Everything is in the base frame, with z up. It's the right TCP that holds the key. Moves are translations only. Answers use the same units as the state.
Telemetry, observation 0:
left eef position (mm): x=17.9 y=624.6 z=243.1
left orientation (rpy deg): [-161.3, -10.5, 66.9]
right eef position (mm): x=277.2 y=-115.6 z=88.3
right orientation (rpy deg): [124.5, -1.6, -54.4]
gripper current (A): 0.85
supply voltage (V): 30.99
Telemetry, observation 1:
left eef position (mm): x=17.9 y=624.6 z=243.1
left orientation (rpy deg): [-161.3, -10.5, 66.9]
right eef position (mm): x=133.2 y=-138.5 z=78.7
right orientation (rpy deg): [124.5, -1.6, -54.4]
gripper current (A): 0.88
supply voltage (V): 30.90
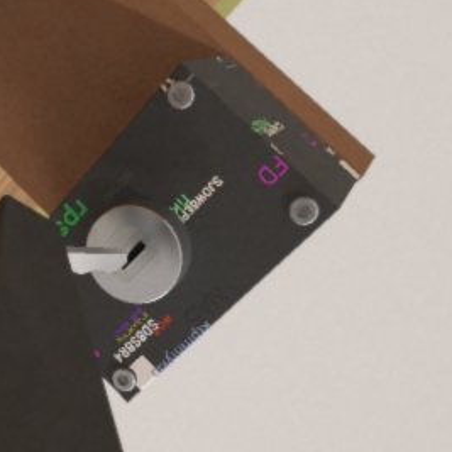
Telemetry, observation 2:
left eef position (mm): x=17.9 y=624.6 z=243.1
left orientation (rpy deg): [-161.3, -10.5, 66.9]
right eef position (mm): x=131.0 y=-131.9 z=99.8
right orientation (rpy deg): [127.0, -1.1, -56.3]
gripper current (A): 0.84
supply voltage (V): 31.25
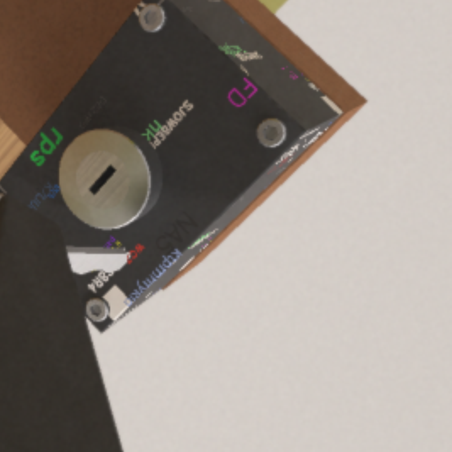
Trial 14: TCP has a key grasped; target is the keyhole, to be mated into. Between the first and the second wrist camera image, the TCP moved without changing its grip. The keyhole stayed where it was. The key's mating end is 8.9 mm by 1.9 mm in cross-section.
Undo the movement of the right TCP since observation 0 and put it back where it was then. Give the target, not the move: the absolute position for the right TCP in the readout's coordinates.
x=277.2 y=-115.6 z=88.3
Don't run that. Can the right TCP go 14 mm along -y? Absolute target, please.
x=131.0 y=-145.9 z=99.8
